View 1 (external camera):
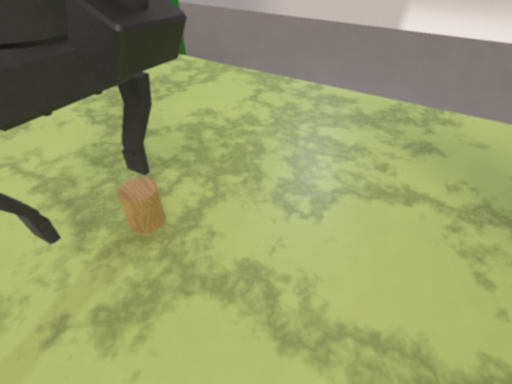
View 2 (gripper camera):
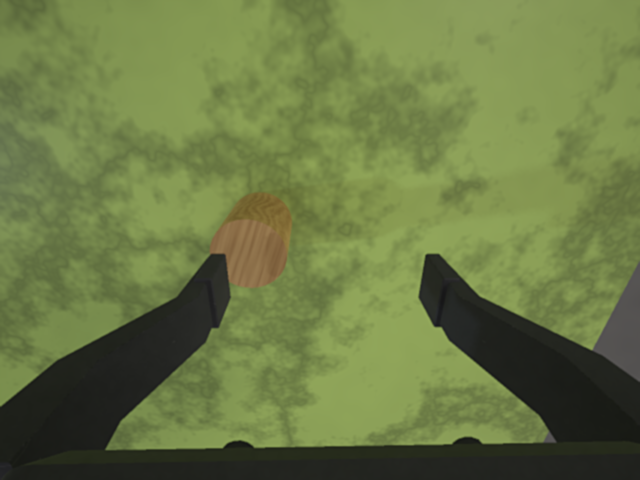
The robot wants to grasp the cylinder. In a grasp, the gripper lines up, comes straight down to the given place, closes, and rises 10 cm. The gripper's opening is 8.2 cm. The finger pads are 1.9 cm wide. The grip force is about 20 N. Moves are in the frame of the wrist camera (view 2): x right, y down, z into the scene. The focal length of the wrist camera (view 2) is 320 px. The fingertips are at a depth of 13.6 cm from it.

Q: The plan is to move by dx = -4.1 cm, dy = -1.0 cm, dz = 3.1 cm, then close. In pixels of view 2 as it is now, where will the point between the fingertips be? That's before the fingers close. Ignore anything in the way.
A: (246, 251)

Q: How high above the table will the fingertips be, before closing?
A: 2.4 cm

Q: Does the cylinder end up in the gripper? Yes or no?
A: Yes

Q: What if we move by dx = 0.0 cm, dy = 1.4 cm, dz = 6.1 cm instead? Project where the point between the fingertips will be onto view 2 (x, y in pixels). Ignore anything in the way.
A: (324, 287)

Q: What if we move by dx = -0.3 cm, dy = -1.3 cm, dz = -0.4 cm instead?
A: (319, 246)

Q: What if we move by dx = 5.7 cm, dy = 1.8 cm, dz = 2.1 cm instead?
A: (441, 308)

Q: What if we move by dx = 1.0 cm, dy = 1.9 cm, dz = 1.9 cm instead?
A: (345, 310)

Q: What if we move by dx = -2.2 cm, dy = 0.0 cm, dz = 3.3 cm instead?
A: (283, 269)

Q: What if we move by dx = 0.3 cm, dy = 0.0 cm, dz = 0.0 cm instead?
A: (333, 276)

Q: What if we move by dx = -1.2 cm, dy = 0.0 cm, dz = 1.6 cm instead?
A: (299, 272)

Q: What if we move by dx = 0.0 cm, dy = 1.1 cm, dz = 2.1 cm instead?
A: (325, 294)
